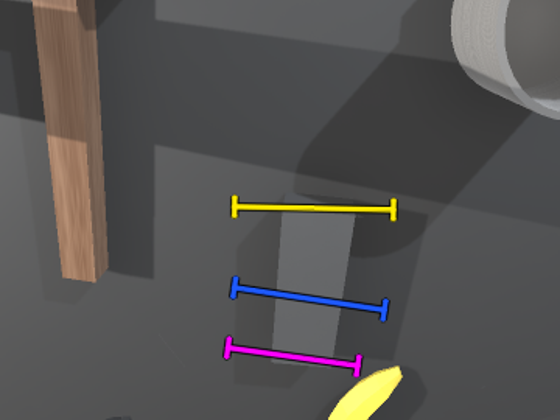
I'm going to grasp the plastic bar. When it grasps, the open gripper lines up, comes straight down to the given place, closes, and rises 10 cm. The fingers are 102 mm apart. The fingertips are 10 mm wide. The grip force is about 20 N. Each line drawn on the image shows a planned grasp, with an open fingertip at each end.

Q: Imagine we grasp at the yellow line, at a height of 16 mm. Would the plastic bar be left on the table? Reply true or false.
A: false
